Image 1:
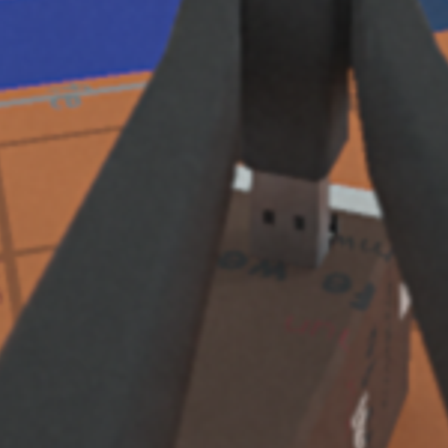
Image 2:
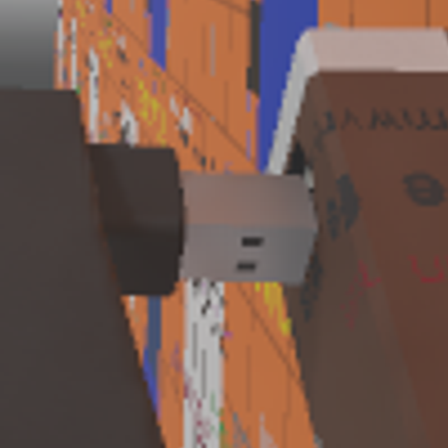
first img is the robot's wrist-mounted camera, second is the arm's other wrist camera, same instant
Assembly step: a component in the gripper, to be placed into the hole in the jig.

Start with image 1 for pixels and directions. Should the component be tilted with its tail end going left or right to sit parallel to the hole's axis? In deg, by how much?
0.7° left
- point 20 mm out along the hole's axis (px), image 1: [305, 74]
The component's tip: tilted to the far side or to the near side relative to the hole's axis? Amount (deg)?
1.3° to the near side
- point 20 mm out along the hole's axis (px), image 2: [89, 186]
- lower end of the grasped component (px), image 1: [293, 246]
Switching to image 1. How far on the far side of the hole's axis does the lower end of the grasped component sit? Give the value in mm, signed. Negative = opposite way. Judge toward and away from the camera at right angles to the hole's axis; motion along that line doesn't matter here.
-4.3
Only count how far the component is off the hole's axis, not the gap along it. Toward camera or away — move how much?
4.3 mm away from the camera.
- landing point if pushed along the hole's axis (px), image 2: [308, 224]
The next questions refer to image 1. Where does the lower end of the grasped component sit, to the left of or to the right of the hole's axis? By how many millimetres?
1.3 mm left
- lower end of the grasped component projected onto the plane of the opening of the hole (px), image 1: [293, 248]
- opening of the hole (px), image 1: [304, 226]
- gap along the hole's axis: 0.2 mm
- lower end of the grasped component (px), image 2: [305, 224]
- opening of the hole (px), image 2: [298, 188]
